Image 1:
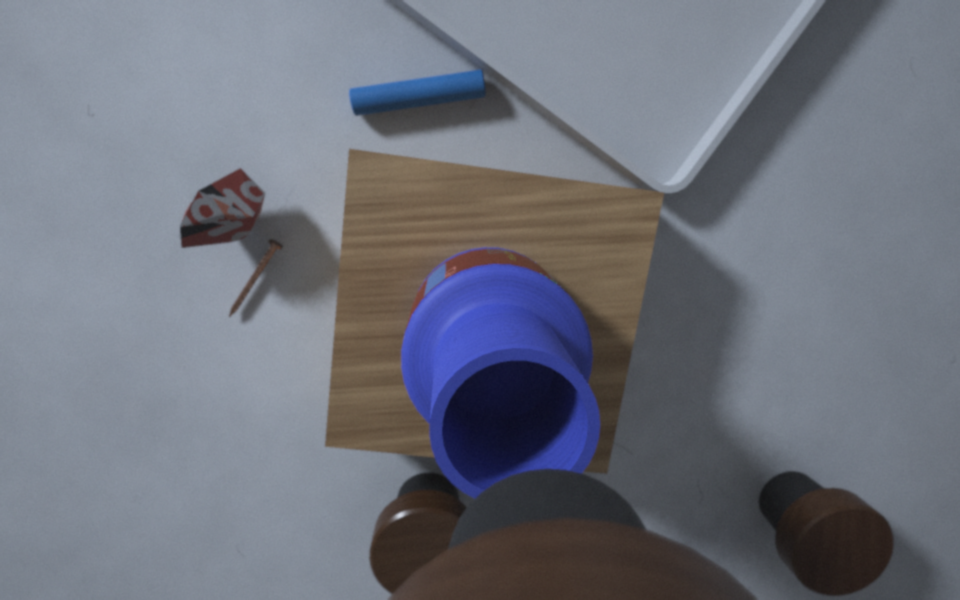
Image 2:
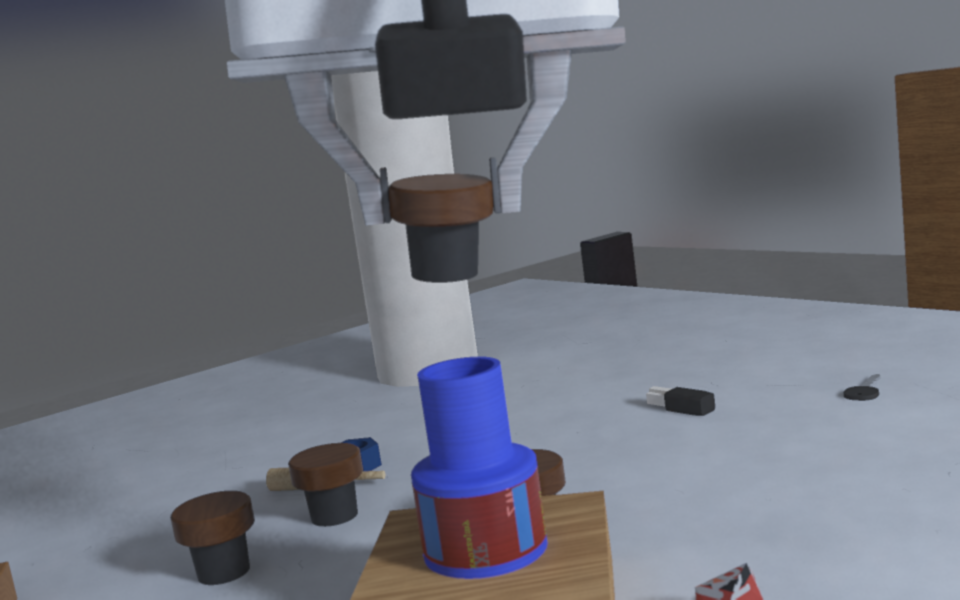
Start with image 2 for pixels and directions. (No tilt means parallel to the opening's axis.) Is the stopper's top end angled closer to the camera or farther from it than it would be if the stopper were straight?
It's angled closer to the camera.
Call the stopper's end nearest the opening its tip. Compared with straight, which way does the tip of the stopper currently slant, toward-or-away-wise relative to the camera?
Away from the camera
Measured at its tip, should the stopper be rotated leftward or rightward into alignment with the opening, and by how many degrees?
Rightward, 5.6°
